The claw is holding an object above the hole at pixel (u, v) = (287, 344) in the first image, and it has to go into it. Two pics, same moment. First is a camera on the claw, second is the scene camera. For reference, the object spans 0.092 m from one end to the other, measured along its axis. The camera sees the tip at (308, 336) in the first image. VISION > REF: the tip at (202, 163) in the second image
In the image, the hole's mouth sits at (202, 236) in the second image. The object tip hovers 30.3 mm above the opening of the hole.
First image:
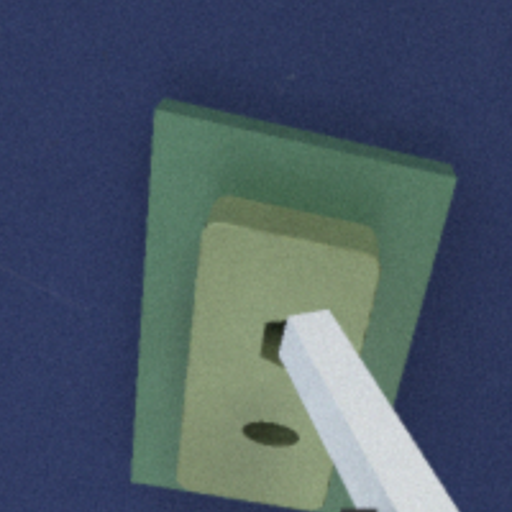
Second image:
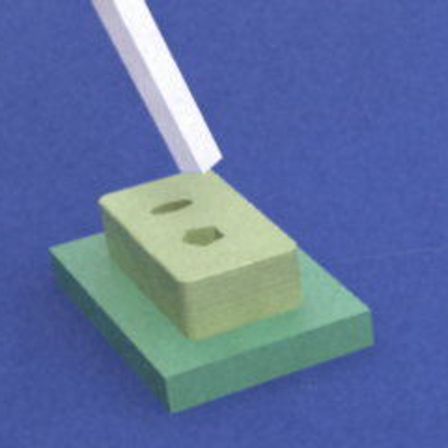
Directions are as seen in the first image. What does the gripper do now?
Tilt the object's tail end 17° left and 3° to the near side, pivoting on its tip. Twist it 3° counterclockwise, as seen from its tail end. Shift the object 4 mm left and 16 mm to the far side. Then guide it straight in.
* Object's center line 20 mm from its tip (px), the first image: (341, 394)
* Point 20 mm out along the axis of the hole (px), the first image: (283, 386)
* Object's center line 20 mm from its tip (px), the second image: (172, 105)
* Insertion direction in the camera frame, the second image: [0.04, 0.82, 0.57]
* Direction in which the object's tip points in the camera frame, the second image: [0.30, 0.70, 0.65]
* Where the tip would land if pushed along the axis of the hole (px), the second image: (216, 259)
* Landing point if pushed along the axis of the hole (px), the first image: (312, 276)
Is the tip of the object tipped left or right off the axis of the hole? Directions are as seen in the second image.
Right
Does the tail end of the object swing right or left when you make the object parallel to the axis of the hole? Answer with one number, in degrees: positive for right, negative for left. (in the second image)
17
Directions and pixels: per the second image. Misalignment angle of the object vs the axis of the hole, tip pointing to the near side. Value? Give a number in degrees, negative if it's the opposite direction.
-5
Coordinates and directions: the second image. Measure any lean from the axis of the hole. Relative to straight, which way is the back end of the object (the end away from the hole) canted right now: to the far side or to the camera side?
Camera side
